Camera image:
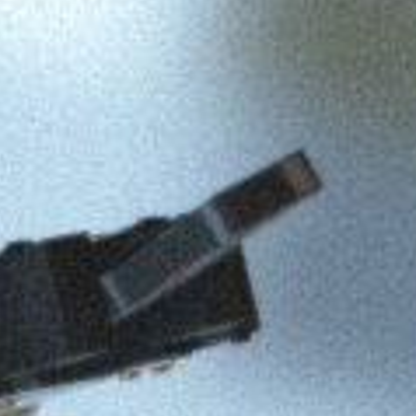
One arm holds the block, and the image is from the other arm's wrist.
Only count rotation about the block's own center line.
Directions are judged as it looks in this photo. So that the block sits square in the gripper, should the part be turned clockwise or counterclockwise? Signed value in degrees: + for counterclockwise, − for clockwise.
-16

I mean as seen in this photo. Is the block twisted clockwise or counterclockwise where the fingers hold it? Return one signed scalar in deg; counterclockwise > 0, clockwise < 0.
16
